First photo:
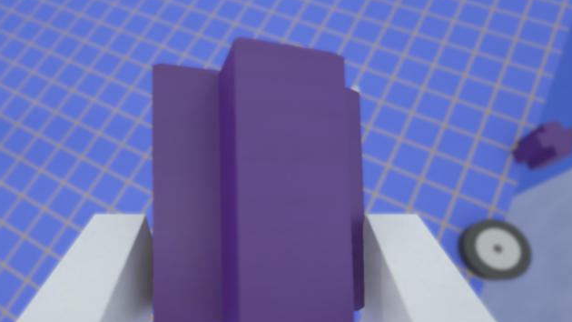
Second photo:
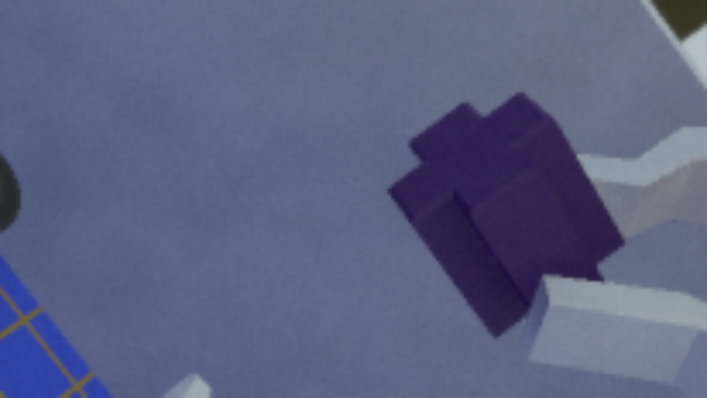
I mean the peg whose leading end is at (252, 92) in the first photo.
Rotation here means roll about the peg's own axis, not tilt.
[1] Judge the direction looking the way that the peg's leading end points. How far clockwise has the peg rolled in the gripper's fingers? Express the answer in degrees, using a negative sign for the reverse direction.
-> 18

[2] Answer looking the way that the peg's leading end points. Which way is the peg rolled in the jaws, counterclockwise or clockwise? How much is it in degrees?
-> clockwise, 18°

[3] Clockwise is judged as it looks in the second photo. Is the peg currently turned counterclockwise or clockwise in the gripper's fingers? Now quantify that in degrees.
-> counterclockwise, 18°

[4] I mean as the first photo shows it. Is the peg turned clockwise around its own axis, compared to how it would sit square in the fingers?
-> yes
